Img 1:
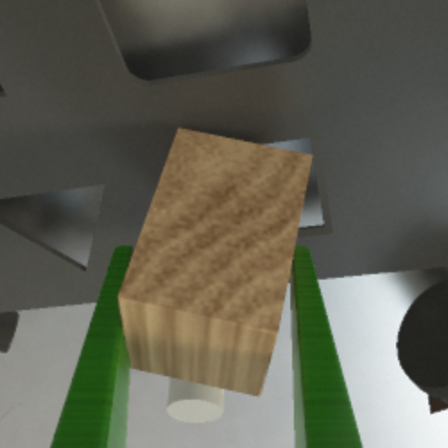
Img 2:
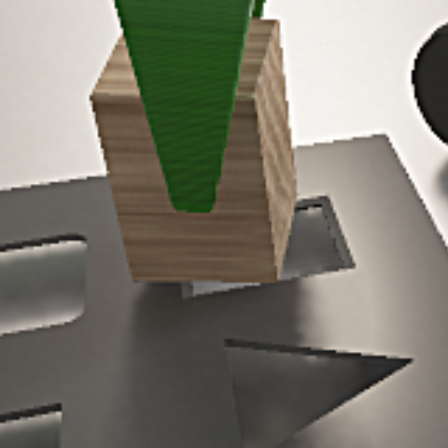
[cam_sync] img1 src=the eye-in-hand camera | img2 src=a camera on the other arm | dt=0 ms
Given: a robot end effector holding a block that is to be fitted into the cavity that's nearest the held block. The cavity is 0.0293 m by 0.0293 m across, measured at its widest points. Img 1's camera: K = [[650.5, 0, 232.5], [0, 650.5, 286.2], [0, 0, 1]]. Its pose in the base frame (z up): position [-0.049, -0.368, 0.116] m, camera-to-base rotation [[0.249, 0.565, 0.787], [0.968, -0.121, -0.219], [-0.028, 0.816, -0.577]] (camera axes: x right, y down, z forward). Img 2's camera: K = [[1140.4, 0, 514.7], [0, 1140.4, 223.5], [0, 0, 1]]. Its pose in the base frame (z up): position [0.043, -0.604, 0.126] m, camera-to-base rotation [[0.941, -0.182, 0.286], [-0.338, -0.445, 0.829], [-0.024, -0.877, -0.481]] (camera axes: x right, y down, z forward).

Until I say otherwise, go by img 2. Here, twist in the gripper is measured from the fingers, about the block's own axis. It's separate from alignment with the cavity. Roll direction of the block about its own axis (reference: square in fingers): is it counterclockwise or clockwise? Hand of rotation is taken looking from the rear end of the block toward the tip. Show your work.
Across its tip, its midline runs from (151, 236) to (286, 238)
Square in the fingers, that would run from (150, 239) to (287, 235)
So it's rolled about 4° clockwise
=> clockwise
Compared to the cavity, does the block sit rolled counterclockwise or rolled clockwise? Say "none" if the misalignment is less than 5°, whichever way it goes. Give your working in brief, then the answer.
Across its tip, its midline runs from (151, 236) to (286, 238)
Matched to the cavity, that would run from (150, 248) to (286, 226)
So it's rolled about 17° clockwise
=> clockwise
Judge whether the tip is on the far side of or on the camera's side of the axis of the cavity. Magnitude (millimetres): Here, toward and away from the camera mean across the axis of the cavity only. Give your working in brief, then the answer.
Img 2: tip at (219, 237), cavity at (261, 242)
Img 1: tip at (240, 185), cavity at (254, 196)
Let g be the gap along the axis, d the offset away from img 2's camera, and s the offset to the right in img 2
s ≈ -8.0 mm
In img 2 it looks 2.3 mm out along the axis: 0.88 g + 0.48 d + 0.01 s = 2.3
In img 1 it looks -3.2 mm across the axis (right is positive): 0.99 d + 0.17 s = -3.2
Solving: g = 3.7 mm, d = -1.9 mm
=> 1.9 mm to the camera's side
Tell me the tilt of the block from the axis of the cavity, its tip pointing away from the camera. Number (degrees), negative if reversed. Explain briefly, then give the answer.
If it were straight, the block would be seen about 62° from end-on
It's seen about 52° from end-on
Its rear end leans 62 - 52 = 10° towards the camera, so its tip points away from the camera
=> +10
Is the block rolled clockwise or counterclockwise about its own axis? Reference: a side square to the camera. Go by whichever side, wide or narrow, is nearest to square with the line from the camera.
clockwise
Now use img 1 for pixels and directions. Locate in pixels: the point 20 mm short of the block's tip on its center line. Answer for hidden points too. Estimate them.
(220, 257)
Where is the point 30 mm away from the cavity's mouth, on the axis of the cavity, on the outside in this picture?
(253, 303)
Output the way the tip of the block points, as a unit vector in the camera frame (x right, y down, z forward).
[0.20, -0.82, 0.53]
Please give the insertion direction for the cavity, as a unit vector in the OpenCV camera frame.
[0.03, -0.82, 0.58]
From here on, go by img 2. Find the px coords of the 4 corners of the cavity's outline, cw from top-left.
(183, 222), (320, 200), (344, 264), (192, 291)
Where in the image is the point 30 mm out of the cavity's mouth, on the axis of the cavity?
(240, 107)
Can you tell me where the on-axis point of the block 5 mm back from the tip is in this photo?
(216, 217)
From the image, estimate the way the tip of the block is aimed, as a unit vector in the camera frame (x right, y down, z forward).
[-0.03, 0.78, 0.62]
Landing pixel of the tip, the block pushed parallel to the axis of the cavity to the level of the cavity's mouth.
(222, 253)
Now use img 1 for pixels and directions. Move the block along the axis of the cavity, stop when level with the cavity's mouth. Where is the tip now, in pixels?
(240, 173)
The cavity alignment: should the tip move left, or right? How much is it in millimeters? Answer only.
3.3 mm right
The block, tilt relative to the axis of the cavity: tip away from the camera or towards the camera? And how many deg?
2° towards
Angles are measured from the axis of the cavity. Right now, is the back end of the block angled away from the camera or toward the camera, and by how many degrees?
Away from the camera, 2 degrees
